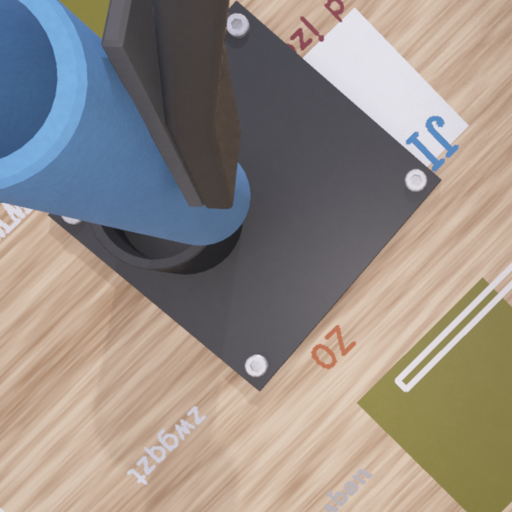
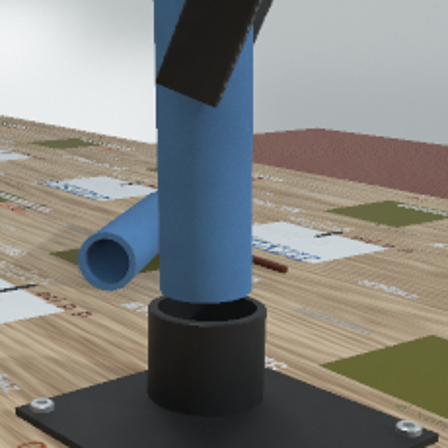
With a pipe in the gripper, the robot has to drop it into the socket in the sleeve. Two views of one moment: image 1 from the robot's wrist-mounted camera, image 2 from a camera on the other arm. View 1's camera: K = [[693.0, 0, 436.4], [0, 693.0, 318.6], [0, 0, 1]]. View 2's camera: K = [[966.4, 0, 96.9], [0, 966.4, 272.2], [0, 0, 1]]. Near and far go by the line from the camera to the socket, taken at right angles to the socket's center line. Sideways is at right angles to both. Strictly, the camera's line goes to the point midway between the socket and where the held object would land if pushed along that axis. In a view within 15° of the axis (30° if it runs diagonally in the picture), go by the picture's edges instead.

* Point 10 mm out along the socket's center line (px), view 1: [138, 197]
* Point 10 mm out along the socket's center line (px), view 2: [207, 272]
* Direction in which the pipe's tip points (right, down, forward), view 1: [-0.09, -0.05, 1.00]
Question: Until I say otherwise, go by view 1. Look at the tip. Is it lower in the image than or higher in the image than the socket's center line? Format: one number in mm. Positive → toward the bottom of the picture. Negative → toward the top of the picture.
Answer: -7
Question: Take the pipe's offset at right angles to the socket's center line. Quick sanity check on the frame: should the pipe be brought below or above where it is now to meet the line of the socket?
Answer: Below
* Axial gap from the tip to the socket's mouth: 9 mm
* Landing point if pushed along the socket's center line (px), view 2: [205, 321]
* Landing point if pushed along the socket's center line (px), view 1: [208, 200]
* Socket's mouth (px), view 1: [153, 203]
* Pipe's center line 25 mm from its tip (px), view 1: [167, 178]
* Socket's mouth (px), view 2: [207, 306]
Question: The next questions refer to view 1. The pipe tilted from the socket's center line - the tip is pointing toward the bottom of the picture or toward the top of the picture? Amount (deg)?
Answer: 0.8 deg up
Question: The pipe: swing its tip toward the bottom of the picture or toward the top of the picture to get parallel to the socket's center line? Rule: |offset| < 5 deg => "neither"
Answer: neither
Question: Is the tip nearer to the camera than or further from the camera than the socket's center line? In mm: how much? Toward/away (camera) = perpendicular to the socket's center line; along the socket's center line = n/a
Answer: 12 mm nearer
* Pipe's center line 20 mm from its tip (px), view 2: [205, 216]
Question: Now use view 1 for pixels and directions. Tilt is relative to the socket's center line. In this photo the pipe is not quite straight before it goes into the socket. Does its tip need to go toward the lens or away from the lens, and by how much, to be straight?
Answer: Toward the lens, 2.0°
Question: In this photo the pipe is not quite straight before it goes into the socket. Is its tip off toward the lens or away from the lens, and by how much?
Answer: Away from the lens, 2.0°
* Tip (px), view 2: [205, 288]
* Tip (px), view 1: [198, 194]
